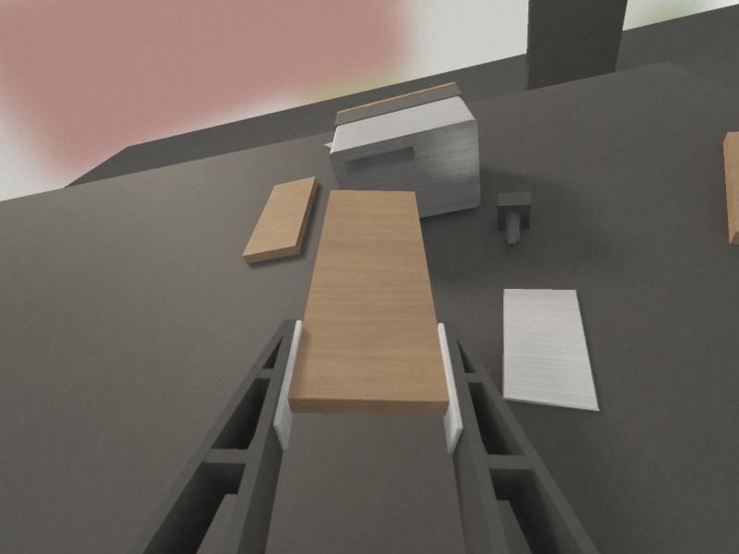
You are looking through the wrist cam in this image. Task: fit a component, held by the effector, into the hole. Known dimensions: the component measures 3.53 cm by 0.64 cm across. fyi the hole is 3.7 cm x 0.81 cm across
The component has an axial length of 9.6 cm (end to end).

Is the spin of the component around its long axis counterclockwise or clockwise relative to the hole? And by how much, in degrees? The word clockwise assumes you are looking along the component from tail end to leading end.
clockwise, 14°

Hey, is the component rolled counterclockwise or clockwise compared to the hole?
clockwise

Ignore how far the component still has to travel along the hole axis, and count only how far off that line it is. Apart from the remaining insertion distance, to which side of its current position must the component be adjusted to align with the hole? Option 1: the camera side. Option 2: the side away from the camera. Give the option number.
2

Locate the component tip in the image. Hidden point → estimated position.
[372, 197]

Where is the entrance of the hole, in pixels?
[379, 161]

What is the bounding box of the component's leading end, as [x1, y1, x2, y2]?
[330, 189, 414, 204]

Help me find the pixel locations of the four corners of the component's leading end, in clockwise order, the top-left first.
[330, 189], [414, 191], [413, 204], [331, 203]

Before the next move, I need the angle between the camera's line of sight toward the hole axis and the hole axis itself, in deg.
23°

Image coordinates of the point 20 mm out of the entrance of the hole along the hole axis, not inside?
[380, 178]

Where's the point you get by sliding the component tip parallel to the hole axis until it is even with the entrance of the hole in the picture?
[373, 156]

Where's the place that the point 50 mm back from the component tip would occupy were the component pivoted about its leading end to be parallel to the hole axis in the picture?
[371, 272]

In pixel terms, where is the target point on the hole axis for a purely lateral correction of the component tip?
[380, 203]
